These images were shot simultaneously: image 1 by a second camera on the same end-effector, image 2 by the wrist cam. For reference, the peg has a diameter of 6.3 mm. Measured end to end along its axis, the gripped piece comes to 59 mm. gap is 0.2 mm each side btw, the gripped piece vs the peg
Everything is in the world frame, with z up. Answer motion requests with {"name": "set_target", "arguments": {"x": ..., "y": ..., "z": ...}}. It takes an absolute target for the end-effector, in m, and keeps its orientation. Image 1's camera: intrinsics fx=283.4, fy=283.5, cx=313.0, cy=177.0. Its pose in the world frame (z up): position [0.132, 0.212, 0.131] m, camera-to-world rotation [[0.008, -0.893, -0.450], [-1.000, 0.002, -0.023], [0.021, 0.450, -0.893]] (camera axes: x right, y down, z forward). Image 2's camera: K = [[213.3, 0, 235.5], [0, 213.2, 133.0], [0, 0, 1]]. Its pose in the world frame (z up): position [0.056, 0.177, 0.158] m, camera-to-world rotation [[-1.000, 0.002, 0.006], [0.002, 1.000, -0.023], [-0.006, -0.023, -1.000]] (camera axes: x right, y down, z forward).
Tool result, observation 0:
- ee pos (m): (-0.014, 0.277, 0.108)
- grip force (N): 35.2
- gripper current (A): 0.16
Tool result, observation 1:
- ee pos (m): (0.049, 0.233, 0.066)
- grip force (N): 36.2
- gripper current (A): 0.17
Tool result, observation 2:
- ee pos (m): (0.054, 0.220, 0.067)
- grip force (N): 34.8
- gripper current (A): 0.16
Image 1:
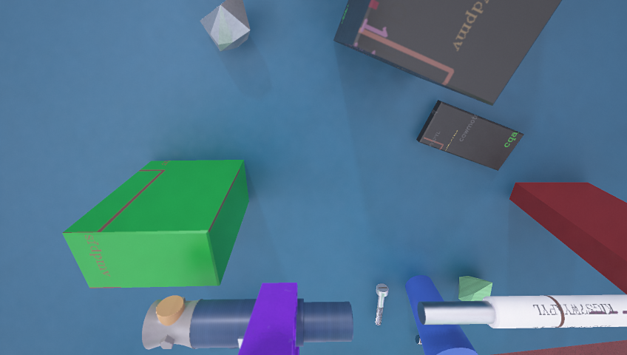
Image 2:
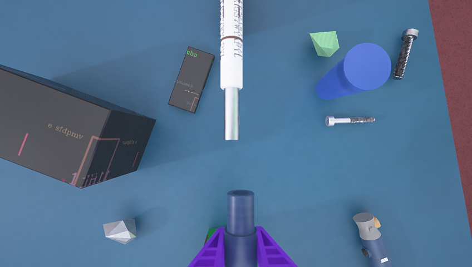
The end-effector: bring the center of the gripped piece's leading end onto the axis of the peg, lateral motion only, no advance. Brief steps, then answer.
Now at (0.054, 0.220, 0.067)
Move by (0.004, 0.000, 0.000)
x: 0.054 + 0.004 = 0.058
y: 0.220 + 0.000 = 0.220
z: 0.067 + 0.000 = 0.067
Final answer: {"name": "set_target", "arguments": {"x": 0.058, "y": 0.220, "z": 0.067}}
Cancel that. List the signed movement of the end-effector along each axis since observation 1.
(0.005, -0.013, 0.001)
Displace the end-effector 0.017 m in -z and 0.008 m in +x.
{"name": "set_target", "arguments": {"x": 0.062, "y": 0.220, "z": 0.050}}
